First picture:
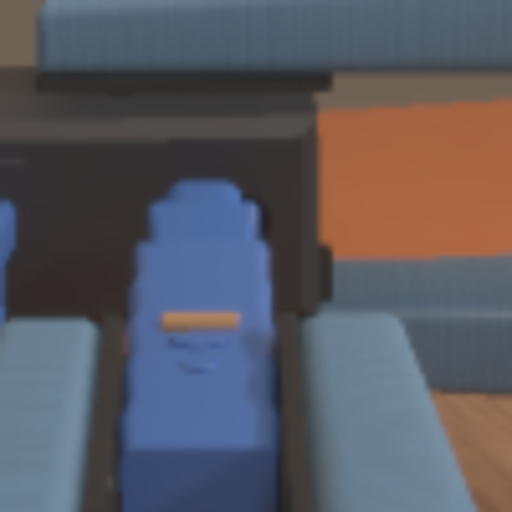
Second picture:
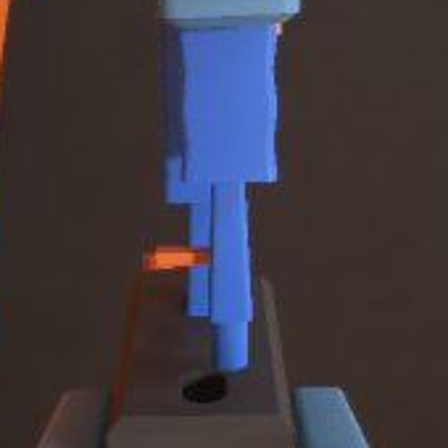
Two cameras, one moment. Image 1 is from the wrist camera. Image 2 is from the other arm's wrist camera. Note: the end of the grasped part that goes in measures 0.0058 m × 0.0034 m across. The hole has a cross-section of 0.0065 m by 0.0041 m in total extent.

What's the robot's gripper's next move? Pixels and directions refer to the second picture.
Shift the grasped part 3 mm to the left and 2 mm toward the viewer. Then push it straight in.
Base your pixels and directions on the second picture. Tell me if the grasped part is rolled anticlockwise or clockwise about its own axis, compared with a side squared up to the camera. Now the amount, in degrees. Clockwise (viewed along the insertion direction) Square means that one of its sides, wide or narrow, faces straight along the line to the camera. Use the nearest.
1.0° anticlockwise
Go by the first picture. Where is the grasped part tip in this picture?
(203, 201)
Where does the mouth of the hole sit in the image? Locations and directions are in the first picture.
(226, 223)
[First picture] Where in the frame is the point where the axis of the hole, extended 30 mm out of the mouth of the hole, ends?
(230, 395)
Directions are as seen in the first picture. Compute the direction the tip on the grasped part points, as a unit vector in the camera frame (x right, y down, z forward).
[0.03, -0.17, 0.98]
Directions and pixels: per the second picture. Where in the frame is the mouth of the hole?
(203, 385)
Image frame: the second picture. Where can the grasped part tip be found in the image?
(229, 357)
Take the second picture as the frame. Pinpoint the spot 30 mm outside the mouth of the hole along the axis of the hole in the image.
(197, 72)
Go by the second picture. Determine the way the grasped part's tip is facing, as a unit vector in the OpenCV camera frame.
[0.03, 0.96, 0.27]
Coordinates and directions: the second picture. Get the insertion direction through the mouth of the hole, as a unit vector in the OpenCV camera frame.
[0.03, 0.96, 0.27]
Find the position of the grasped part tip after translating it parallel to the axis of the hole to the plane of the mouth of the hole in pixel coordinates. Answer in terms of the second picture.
(229, 376)
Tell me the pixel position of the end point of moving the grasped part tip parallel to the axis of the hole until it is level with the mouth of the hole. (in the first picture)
(203, 192)
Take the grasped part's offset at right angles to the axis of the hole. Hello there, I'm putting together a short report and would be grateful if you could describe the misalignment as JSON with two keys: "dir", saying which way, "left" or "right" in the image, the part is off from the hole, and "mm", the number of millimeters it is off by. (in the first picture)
{"dir": "left", "mm": 2}
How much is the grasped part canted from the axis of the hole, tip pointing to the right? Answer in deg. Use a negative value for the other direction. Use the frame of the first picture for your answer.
0.0
